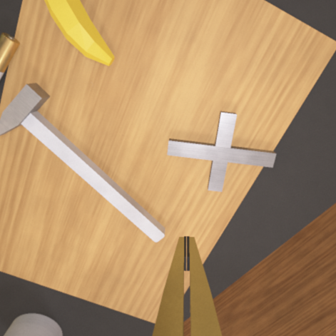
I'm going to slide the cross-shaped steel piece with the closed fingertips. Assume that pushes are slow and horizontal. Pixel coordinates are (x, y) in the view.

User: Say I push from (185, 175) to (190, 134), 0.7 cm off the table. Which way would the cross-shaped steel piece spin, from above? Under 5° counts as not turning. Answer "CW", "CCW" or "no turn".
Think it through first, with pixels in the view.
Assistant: In the view, it goes mostly up.
The center of mass is at (221, 153).
The push's line passes left of the center of mass.
Pushing up, left of the center of mass, turns it clockwise.
Answer: CW
